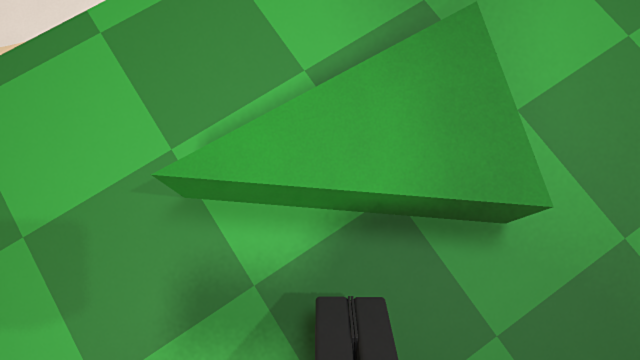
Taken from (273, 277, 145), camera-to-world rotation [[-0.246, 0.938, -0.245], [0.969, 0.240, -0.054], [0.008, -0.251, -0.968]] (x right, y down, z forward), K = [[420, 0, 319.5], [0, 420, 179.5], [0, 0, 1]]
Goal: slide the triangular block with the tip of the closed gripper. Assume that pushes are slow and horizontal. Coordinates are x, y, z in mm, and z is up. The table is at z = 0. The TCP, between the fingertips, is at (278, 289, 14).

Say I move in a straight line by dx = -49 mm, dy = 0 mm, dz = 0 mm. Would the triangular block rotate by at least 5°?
No.
